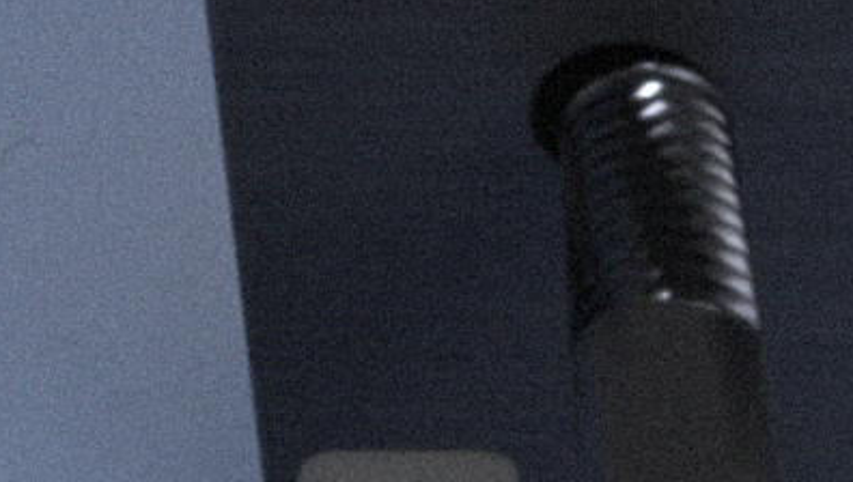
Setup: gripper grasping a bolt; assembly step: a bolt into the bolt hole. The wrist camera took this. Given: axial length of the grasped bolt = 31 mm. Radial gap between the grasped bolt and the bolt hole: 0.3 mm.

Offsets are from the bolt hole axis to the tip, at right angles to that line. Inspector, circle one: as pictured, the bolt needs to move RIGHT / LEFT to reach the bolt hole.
Left
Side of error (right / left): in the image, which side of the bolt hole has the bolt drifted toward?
Right
